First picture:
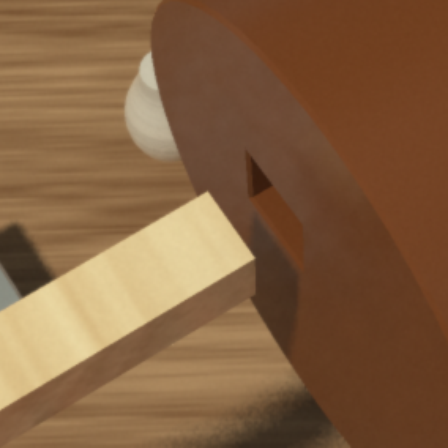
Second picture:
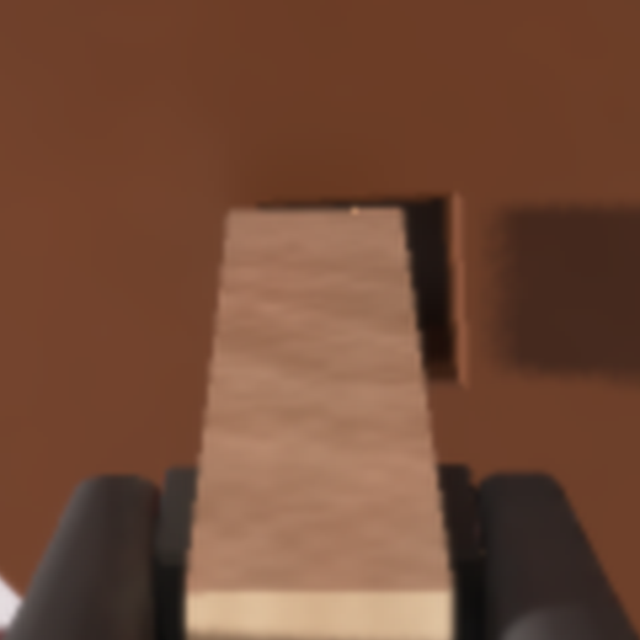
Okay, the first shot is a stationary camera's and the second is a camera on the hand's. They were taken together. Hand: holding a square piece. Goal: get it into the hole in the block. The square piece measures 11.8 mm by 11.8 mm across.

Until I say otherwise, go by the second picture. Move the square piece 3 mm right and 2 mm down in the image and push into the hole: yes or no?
No. Twist the square piece 3 degrees counterclockwise, as seen from its rear end. Then make that move, and slide it straight in.

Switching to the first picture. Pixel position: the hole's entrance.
[274, 211]

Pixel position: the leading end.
[231, 243]

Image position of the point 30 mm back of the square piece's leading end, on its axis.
[41, 355]

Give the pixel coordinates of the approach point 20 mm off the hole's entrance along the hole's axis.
[152, 282]

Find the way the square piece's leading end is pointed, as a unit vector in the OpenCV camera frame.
[0.84, -0.46, 0.28]

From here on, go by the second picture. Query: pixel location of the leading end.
[315, 294]

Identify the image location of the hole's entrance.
[362, 296]

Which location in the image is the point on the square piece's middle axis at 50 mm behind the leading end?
[318, 509]

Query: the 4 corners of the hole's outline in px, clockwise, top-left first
[263, 209], [452, 198], [460, 381], [274, 392]

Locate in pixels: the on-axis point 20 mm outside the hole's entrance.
[367, 367]

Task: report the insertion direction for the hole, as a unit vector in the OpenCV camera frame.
[0.00, -0.32, 0.95]

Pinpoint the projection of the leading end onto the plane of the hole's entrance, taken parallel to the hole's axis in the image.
[315, 266]

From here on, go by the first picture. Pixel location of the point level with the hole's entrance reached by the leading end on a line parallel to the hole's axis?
[283, 212]

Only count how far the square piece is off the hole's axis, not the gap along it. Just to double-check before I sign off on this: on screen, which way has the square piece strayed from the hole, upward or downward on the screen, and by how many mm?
Downward, 1 mm

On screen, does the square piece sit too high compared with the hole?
No
